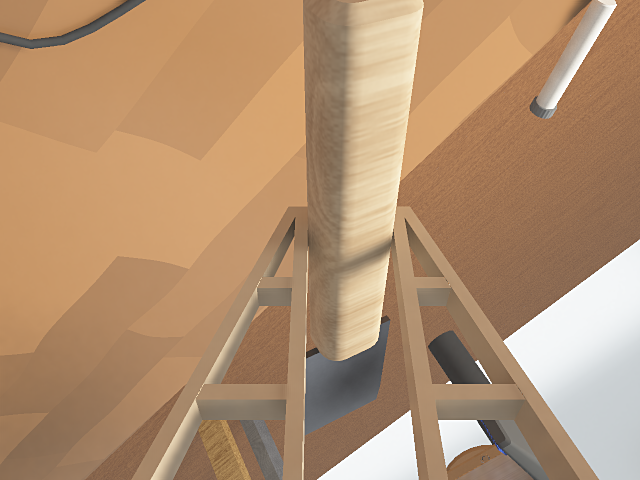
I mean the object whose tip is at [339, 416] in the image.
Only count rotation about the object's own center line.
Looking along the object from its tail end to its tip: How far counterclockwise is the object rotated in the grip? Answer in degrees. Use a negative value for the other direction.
+28
